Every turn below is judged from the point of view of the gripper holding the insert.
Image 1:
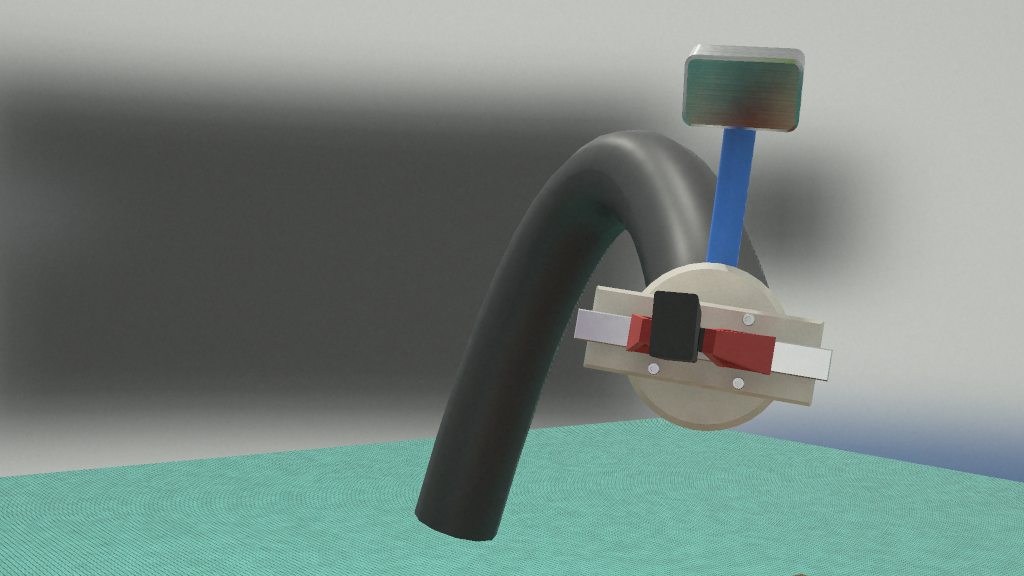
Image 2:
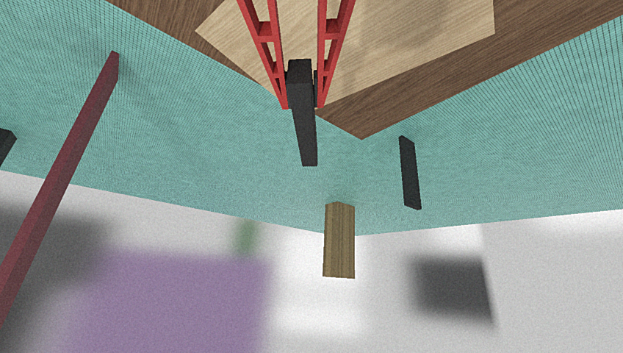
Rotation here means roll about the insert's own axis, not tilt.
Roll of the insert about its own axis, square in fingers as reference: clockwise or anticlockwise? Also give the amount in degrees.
4.1° clockwise
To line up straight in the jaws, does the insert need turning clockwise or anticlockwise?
anticlockwise
